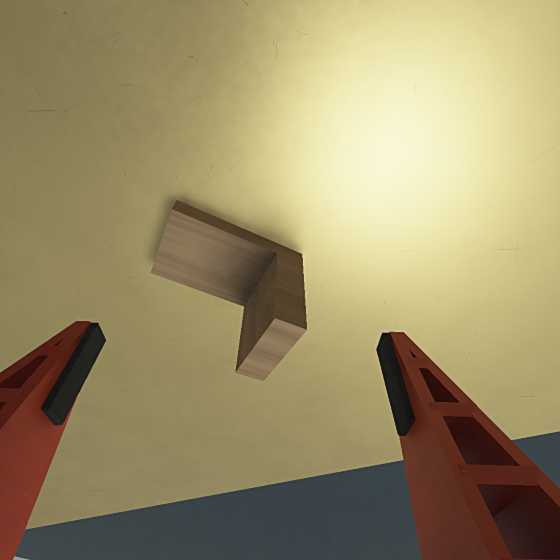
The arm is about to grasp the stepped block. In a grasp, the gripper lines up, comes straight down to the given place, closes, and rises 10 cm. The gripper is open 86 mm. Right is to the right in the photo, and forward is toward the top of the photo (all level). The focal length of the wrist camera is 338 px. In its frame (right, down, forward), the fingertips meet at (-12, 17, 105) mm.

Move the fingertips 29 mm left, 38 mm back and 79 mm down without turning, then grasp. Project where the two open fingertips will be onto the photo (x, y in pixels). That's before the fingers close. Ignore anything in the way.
(133, 267) and (286, 273)

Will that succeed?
No.

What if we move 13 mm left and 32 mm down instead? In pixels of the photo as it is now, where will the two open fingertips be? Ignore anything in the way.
(104, 266) and (328, 275)

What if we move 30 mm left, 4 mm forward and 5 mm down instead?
(13, 309) and (284, 318)
